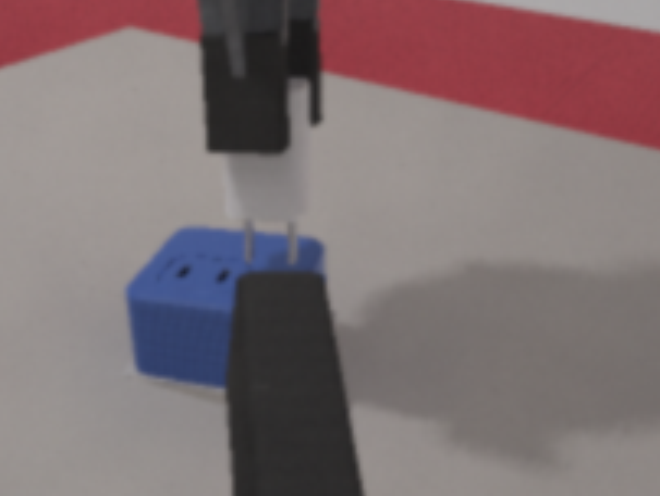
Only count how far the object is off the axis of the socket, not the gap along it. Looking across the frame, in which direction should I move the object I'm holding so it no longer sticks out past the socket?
To the left.
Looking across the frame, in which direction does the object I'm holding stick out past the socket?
To the right.
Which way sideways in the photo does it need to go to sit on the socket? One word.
left
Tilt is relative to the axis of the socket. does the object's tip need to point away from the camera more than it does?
yes
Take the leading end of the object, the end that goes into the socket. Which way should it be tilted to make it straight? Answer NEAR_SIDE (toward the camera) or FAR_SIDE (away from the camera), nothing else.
FAR_SIDE
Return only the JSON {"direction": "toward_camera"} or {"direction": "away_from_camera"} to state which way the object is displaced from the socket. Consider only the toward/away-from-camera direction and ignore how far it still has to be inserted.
{"direction": "toward_camera"}
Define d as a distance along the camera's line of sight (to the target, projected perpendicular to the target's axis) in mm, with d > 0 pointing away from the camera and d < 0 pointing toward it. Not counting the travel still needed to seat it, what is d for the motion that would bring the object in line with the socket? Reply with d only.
5.1
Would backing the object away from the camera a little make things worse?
No
